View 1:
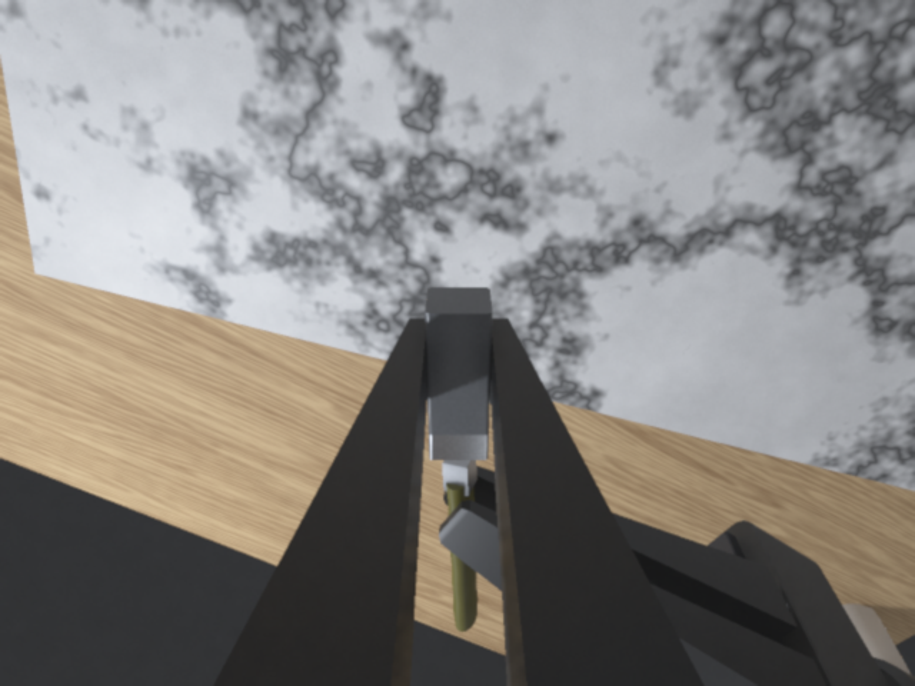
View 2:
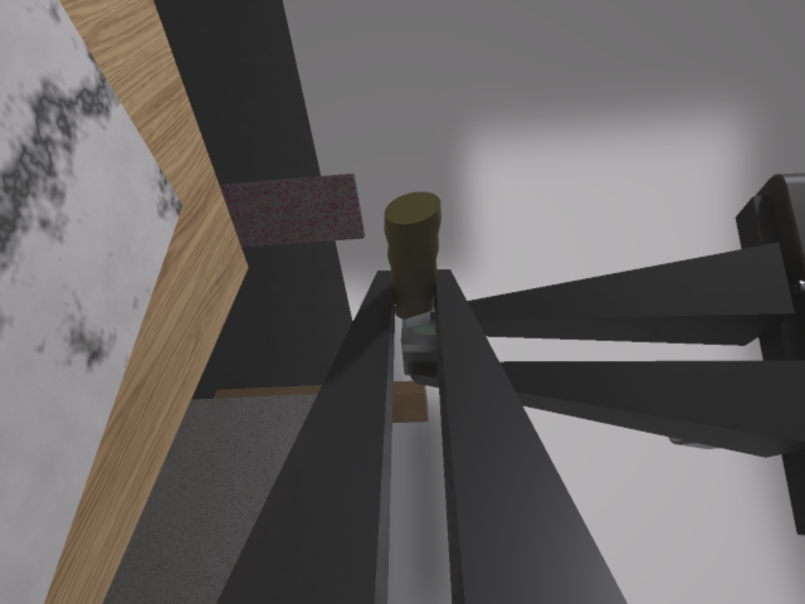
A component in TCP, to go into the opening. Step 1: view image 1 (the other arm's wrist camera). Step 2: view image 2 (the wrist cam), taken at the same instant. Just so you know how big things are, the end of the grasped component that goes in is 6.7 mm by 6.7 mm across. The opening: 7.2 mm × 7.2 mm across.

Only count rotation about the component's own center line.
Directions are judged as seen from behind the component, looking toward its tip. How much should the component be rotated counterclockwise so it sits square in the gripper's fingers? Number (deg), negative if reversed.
-17
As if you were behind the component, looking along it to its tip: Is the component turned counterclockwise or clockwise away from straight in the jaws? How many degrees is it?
counterclockwise, 17 degrees
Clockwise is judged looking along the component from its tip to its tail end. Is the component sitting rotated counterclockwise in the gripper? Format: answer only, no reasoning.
no
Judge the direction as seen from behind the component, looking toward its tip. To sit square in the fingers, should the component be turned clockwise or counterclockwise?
clockwise
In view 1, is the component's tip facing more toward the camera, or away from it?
toward
